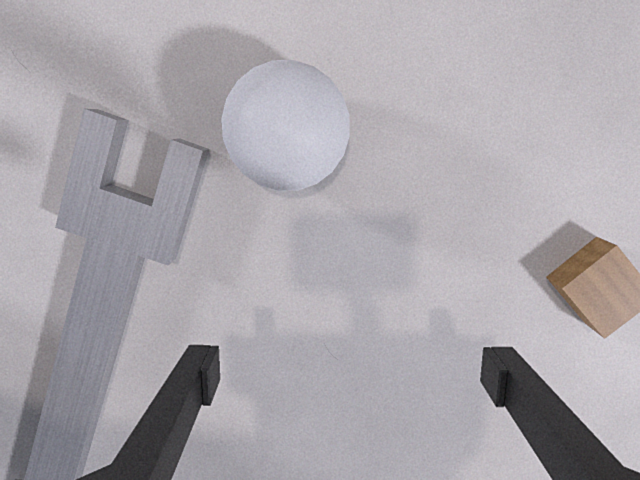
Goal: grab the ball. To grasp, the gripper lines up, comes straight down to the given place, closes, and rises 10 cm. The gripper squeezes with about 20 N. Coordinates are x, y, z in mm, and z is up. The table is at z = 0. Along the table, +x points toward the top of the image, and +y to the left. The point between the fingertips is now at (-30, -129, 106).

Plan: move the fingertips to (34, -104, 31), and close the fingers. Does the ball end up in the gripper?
Yes
